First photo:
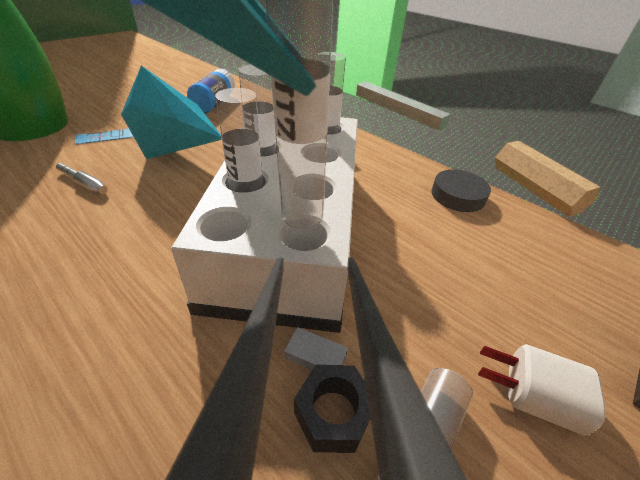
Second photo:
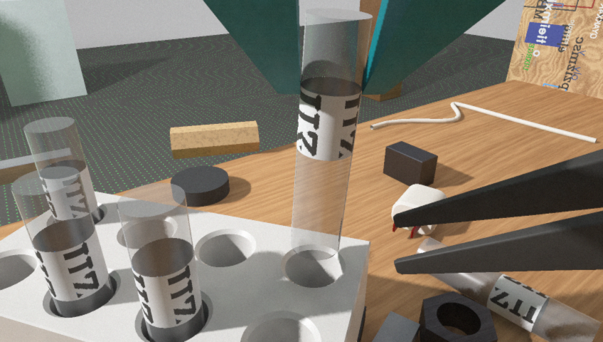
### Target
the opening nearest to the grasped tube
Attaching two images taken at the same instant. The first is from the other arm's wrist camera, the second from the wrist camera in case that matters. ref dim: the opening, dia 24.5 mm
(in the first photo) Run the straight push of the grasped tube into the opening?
Not yet. Tilt the grasped tube's top 4.0° away from the camera, pivoting on its lower end. Then guide it straight in.
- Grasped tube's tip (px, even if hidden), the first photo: (302,215)
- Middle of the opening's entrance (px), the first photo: (304,231)
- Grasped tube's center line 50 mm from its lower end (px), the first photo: (301,119)
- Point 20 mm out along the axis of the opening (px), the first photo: (304,200)
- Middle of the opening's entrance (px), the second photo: (313,264)
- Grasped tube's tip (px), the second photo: (314,245)
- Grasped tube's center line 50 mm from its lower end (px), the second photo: (326,136)
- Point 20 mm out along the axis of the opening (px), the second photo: (313,226)
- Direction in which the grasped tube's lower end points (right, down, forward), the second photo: [-0.06, 0.87, 0.50]
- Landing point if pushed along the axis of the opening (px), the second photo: (314,266)
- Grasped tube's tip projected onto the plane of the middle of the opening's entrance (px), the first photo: (302,232)
